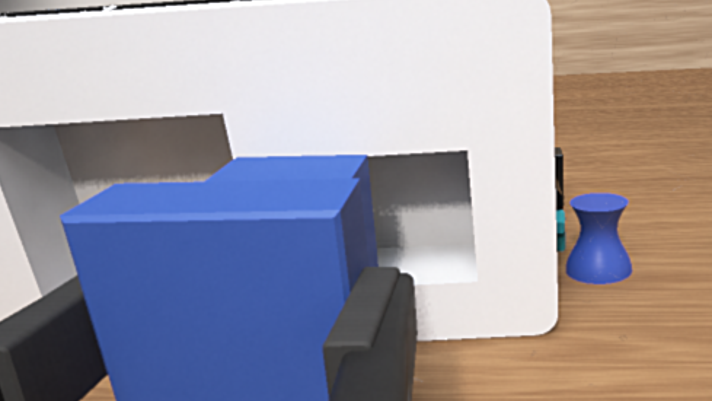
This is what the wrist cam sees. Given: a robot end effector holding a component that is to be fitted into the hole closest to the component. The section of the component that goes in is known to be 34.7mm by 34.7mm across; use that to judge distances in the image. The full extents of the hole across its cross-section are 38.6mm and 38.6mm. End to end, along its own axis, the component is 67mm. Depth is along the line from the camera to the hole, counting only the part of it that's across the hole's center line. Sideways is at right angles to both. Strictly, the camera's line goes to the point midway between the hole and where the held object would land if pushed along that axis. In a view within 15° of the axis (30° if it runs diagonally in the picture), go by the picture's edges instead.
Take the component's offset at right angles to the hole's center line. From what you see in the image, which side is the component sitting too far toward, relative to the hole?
The left
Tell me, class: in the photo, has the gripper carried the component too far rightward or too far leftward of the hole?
It has carried it too far leftward.
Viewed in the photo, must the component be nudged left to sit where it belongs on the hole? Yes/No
No
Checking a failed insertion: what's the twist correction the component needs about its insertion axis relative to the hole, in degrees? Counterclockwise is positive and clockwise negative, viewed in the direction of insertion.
2°
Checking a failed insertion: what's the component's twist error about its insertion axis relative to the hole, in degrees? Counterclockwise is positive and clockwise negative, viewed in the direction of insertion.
-2°
